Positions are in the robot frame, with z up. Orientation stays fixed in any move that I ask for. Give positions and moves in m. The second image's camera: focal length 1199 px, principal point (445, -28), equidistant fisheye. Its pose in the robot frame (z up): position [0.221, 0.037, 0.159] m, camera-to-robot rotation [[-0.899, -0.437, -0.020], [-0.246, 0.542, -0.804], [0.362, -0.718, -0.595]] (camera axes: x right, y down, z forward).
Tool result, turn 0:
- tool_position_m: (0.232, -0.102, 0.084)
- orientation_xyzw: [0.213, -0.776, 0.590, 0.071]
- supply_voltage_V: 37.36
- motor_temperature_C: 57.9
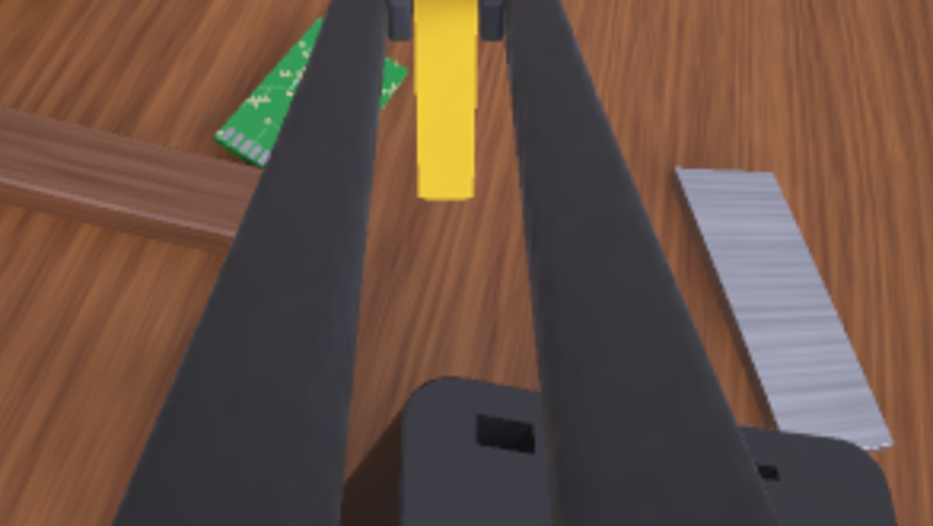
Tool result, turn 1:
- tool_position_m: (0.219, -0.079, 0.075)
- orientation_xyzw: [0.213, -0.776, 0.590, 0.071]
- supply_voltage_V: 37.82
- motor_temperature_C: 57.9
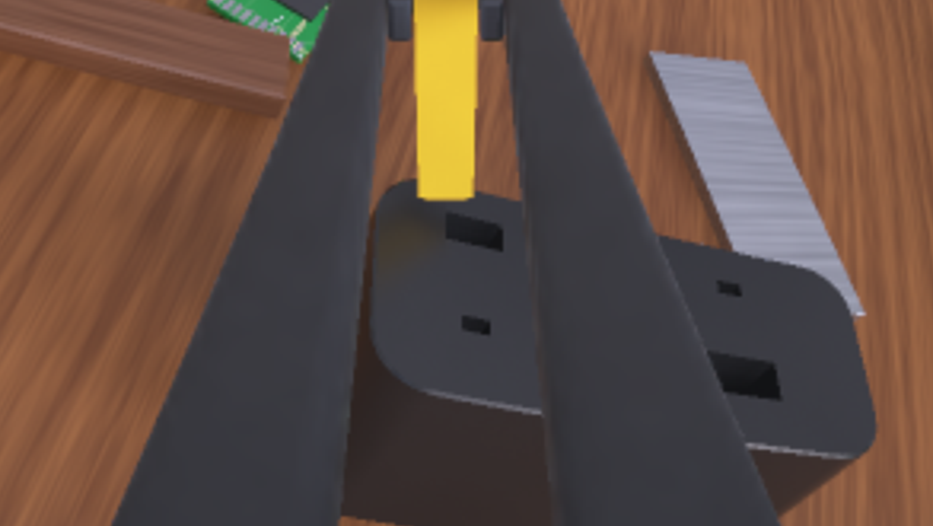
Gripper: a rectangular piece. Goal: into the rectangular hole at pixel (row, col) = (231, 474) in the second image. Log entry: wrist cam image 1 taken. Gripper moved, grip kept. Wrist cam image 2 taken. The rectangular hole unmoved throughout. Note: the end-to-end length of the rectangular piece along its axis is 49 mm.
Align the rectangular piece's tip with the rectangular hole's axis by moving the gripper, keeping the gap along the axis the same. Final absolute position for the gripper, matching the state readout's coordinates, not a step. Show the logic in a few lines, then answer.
Now at (0.219, -0.079, 0.075)
Move by (-0.006, 0.002, 0.000)
x: 0.219 - 0.006 = 0.213
y: -0.079 + 0.002 = -0.077
z: 0.075 + 0.000 = 0.075
Answer: (0.213, -0.077, 0.075)

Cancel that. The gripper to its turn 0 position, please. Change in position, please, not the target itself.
(0.013, -0.023, 0.009)

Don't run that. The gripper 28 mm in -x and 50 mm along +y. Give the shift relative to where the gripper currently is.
(-0.028, 0.050, 0.000)
